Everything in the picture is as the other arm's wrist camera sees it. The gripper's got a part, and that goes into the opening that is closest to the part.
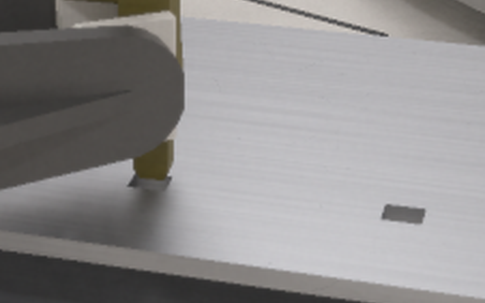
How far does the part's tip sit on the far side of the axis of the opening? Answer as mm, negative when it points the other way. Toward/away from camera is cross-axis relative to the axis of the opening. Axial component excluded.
0.9

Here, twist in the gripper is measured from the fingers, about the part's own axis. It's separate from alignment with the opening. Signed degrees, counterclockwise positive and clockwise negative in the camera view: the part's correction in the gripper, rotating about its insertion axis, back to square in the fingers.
28.5°

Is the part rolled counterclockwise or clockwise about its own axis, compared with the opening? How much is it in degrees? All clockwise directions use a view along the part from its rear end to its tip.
5.2 degrees counterclockwise

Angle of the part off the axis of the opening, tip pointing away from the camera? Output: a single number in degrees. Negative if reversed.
-1.5

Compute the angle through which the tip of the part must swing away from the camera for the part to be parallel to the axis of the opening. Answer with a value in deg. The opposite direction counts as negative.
1.5

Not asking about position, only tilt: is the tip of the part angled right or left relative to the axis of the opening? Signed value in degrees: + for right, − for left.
-2.1

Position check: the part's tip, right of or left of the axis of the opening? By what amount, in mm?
0.7 mm right
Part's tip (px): (153, 175)
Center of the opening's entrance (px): (150, 181)
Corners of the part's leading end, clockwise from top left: (143, 170), (167, 172), (164, 180), (140, 178)
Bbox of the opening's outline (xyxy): [126, 172, 173, 191]
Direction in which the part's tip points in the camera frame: [0.01, 0.79, 0.61]
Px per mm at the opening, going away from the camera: 3.4

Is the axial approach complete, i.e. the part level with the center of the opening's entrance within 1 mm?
Yes
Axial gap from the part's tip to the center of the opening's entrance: 0.5 mm
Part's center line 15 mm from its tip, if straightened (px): (148, 93)
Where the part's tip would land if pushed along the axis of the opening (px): (154, 178)
